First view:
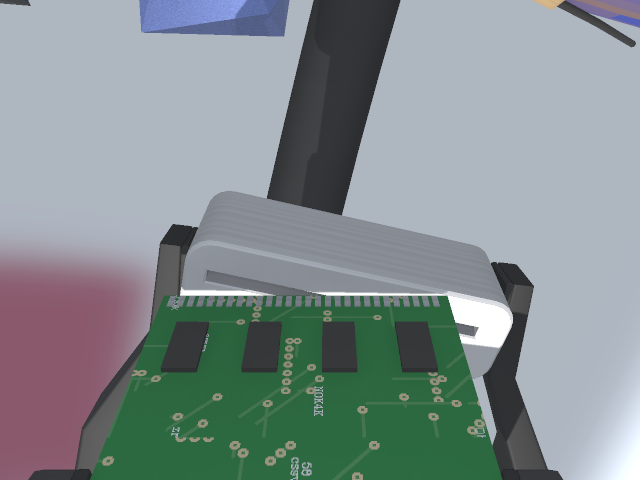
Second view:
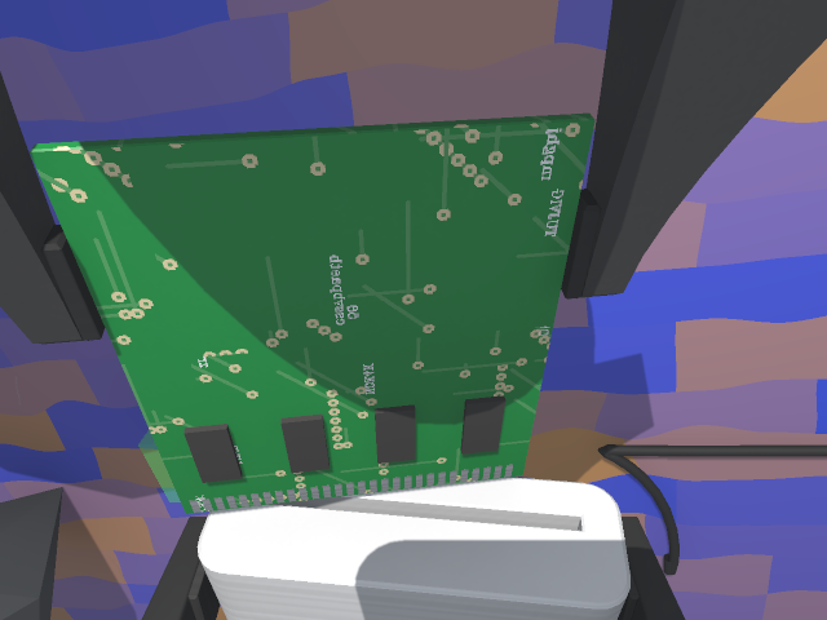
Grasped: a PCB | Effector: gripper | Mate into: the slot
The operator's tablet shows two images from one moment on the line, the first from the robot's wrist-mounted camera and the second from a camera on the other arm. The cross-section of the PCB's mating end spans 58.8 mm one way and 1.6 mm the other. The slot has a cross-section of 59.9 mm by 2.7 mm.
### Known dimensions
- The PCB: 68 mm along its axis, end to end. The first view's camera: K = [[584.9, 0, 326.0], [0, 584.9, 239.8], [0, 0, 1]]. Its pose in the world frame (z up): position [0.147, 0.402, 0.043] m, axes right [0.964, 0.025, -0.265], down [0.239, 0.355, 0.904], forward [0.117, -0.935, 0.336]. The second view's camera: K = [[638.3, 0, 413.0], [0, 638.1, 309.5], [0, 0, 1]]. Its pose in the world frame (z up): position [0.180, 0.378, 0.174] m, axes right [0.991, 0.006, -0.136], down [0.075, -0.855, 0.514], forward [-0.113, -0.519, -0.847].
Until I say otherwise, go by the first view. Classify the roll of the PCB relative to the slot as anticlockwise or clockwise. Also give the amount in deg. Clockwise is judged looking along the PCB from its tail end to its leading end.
13.7 degrees anticlockwise

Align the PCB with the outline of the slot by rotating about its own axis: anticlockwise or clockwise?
Clockwise

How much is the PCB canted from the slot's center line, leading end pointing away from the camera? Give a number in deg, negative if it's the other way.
-1.3

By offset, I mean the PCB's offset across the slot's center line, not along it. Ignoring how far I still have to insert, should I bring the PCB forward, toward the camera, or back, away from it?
I should bring it back.

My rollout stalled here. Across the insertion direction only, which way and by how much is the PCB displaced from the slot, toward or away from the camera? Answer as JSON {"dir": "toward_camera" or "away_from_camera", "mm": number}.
{"dir": "toward_camera", "mm": 3.1}

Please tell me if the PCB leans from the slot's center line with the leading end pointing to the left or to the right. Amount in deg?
1.0 degrees left

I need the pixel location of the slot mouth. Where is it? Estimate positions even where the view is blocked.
(344, 305)

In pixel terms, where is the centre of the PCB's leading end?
(305, 297)

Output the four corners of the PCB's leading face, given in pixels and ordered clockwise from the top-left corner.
(168, 294), (442, 294), (442, 301), (169, 301)

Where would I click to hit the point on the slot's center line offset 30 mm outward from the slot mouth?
(346, 410)

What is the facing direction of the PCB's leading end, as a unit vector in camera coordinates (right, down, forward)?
[0.00, -0.51, 0.86]

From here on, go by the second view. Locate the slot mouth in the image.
(407, 507)

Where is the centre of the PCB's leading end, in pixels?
(358, 490)

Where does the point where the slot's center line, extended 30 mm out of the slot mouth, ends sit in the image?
(403, 391)

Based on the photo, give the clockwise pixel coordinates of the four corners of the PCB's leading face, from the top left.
(192, 505), (515, 469), (517, 476), (191, 514)

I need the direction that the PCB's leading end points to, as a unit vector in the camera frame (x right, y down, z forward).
[0.00, 0.75, 0.66]

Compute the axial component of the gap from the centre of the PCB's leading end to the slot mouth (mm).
2.0

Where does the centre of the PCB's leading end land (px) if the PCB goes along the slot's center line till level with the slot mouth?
(359, 497)

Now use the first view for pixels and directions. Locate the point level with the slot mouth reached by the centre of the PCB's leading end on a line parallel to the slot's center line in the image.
(306, 292)

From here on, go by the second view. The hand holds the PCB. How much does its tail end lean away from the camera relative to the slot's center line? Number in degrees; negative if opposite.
-1.3

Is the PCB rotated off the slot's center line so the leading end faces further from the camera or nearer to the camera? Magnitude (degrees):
1.3 degrees further

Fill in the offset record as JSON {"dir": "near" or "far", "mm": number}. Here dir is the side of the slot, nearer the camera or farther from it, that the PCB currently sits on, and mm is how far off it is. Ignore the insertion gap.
{"dir": "far", "mm": 3.1}

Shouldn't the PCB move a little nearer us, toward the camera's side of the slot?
Yes
